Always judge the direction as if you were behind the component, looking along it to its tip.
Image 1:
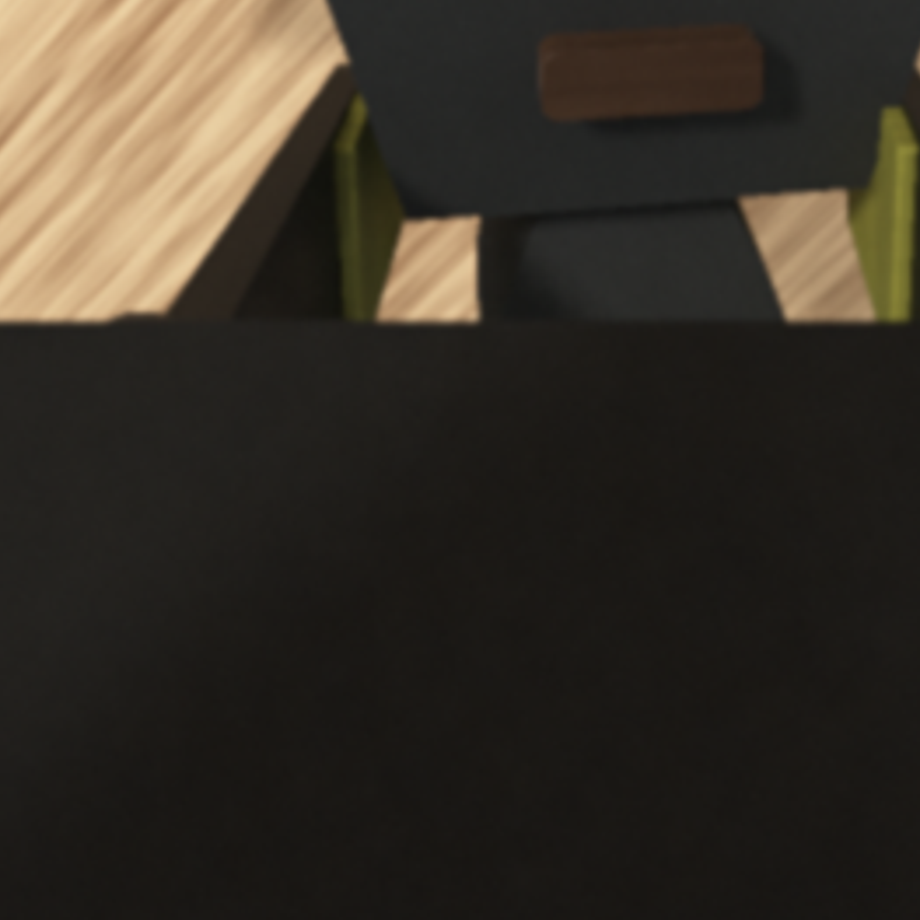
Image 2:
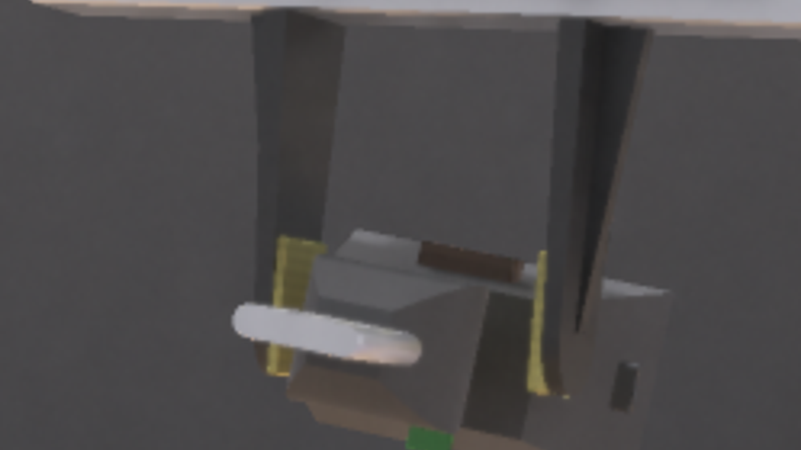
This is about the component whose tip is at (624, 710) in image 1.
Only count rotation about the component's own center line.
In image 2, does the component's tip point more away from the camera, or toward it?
Toward

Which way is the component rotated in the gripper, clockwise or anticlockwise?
Anticlockwise
